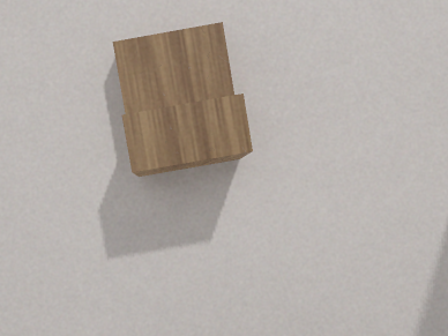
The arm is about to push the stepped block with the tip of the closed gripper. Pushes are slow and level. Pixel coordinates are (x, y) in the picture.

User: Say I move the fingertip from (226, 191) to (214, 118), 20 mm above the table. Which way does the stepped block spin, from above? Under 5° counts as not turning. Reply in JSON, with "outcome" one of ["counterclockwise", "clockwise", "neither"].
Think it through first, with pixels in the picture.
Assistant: In the picture, it goes mostly up.
The center of mass is at (181, 114).
The push's line passes right of the center of mass.
Pushing up, right of the center of mass, turns it counterclockwise.
Answer: {"outcome": "counterclockwise"}
